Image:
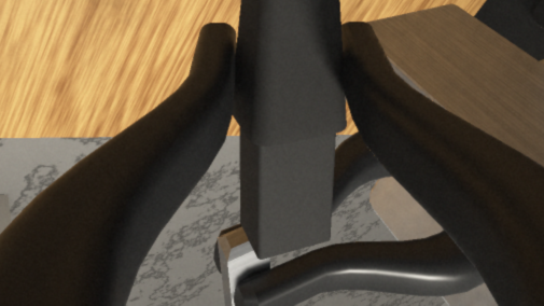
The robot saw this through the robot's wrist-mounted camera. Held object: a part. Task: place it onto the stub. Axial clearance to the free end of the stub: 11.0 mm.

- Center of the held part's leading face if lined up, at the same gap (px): (240, 201)
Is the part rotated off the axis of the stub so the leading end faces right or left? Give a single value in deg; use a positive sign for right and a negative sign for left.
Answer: -2
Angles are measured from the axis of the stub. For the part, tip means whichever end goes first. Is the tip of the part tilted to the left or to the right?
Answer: The tip is tilted to the left.
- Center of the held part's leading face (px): (284, 231)
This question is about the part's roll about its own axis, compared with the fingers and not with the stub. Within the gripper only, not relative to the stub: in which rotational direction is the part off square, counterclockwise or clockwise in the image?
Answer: Counterclockwise
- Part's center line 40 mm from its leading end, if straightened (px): (285, 56)
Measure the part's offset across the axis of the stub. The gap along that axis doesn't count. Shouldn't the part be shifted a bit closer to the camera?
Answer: No
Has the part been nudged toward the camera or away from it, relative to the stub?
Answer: Toward it
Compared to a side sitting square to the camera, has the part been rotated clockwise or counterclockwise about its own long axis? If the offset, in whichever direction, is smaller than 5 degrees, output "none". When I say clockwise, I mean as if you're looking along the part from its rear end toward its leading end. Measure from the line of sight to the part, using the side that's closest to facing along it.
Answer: Counterclockwise
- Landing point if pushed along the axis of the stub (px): (284, 265)
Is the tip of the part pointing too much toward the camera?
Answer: Yes
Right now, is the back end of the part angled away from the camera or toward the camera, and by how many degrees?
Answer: Away from the camera, 17 degrees
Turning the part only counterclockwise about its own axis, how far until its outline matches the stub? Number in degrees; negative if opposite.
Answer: 4
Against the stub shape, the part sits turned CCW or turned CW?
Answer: CW
